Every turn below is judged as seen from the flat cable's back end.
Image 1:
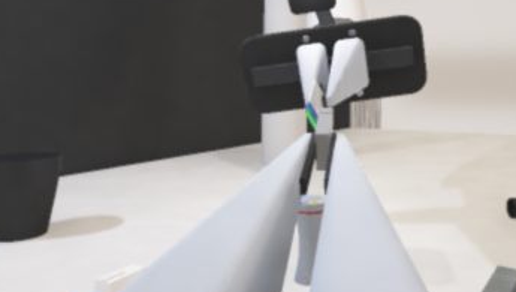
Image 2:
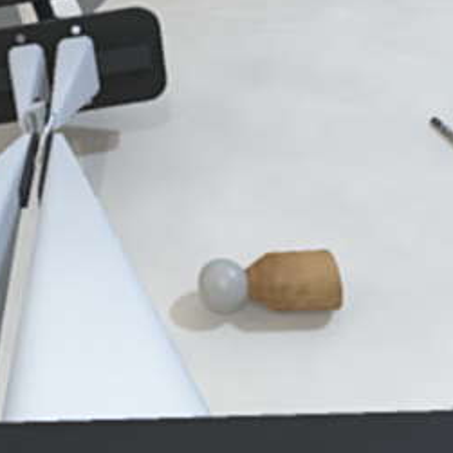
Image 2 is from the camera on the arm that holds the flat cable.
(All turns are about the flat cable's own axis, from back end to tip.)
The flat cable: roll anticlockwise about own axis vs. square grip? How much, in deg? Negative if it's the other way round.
-19
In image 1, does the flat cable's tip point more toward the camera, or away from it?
toward
